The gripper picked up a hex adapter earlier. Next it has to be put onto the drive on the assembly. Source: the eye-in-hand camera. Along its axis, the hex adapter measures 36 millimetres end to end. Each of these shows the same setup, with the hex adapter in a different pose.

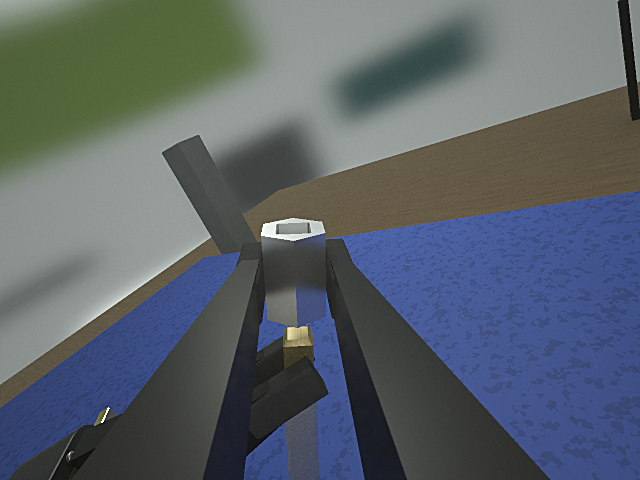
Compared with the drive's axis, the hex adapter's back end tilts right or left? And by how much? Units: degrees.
0.0°
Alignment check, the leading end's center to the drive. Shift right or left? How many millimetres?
0.0 mm
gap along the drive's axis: 11.4 mm

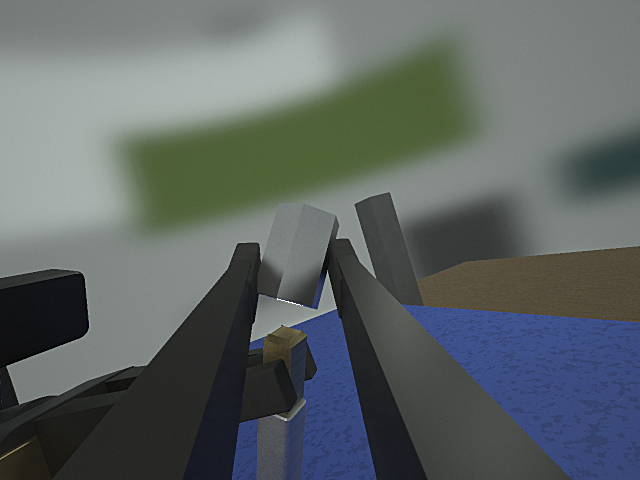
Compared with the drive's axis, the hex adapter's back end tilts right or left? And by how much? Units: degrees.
13.3° right
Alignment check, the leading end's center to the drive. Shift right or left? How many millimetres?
0.6 mm right
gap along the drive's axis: 11.9 mm

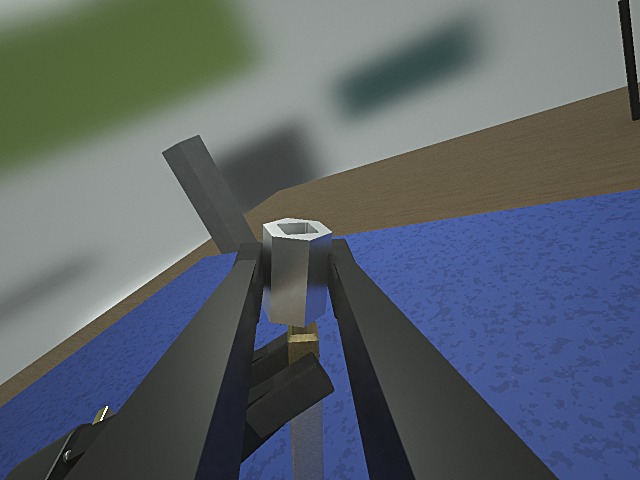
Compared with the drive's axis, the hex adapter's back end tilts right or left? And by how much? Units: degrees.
4.9° right
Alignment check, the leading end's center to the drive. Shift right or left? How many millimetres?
3.6 mm right
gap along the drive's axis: 6.7 mm

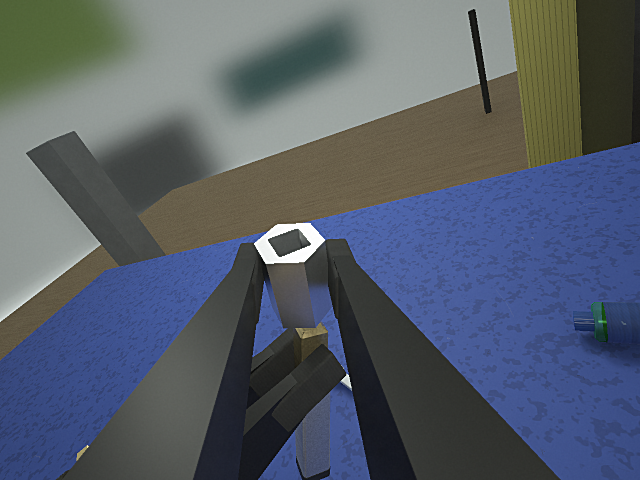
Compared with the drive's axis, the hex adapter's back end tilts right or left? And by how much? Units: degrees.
6.7° left
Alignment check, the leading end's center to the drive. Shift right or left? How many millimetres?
3.2 mm right
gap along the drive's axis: 8.8 mm

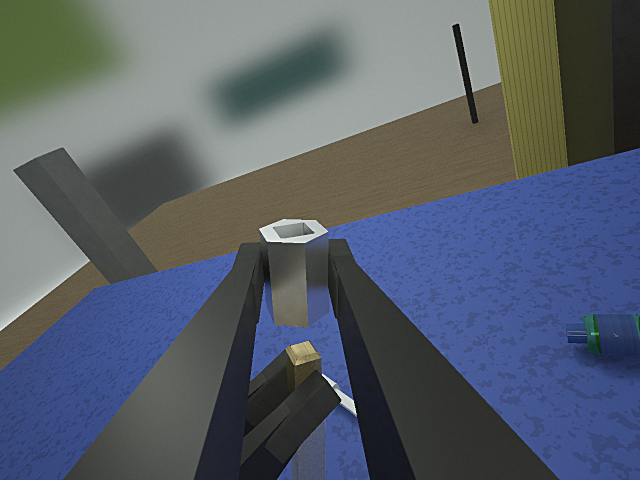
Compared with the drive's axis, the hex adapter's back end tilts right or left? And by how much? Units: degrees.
0.4° left
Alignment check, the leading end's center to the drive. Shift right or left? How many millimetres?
1.5 mm right
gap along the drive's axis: 19.3 mm

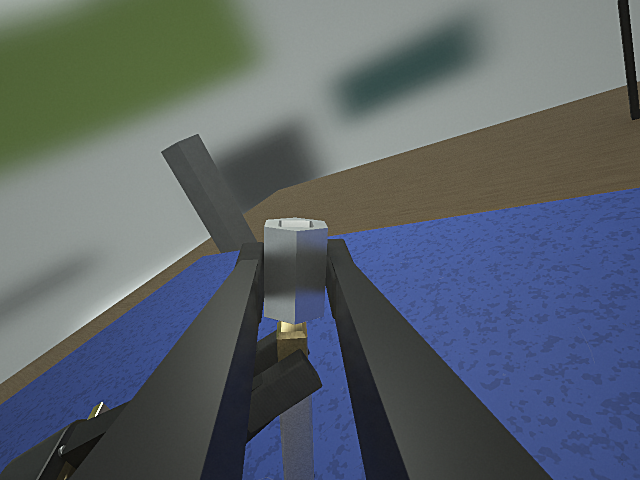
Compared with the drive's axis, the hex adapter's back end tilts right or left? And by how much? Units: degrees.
3.6° right
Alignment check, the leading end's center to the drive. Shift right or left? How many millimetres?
1.3 mm left
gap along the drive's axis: 8.9 mm

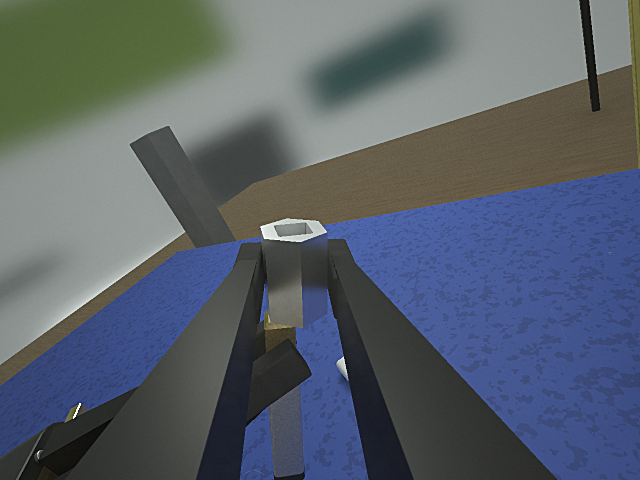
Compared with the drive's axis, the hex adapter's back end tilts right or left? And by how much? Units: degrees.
0.0°
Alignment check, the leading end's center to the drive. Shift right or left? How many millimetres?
7.3 mm left
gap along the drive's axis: 2.0 mm
